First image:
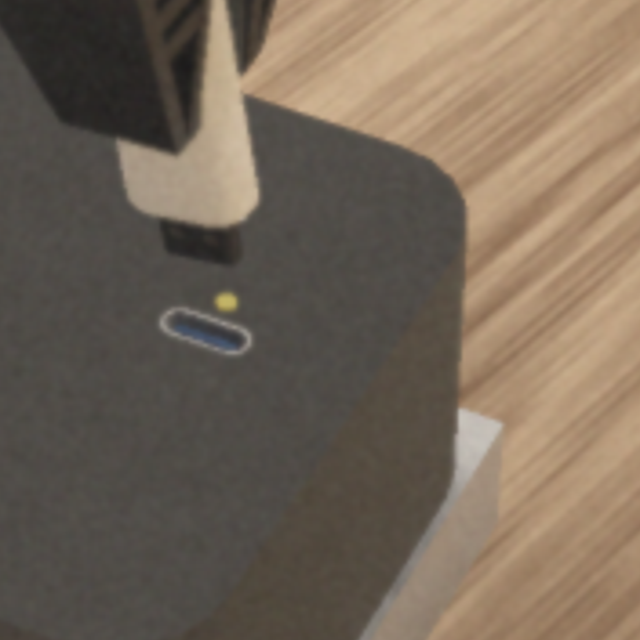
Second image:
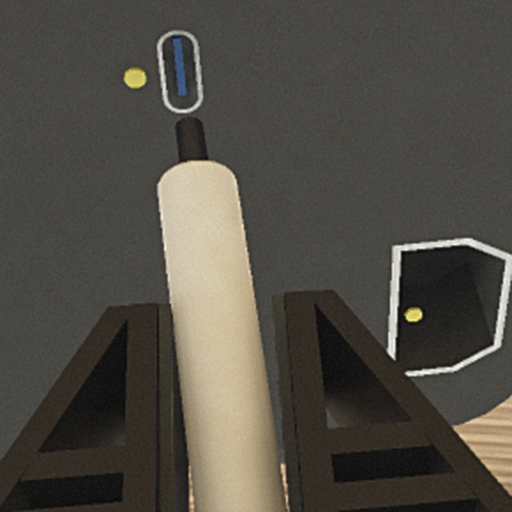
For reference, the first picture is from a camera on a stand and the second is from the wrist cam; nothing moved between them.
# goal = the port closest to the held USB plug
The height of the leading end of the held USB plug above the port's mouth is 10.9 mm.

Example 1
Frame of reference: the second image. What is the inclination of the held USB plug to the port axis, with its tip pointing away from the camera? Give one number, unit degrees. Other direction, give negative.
-8.4

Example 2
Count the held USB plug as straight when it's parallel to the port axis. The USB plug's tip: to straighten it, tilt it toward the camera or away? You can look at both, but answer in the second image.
Away, by 8.4°.
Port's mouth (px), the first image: [205, 331]
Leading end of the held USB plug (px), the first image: [204, 253]
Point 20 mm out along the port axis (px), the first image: [204, 185]
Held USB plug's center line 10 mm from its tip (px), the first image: [189, 175]
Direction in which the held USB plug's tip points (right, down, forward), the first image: [0.07, 0.81, 0.58]
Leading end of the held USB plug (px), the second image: [191, 146]
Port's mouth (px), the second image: [180, 72]
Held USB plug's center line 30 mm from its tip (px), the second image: [230, 433]
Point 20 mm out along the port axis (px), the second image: [198, 214]
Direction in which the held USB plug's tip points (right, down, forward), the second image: [-0.17, -0.84, 0.51]
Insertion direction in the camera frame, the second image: [-0.17, -0.76, 0.63]
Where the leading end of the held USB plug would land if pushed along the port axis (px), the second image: [182, 72]
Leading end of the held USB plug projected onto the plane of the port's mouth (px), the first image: [205, 332]
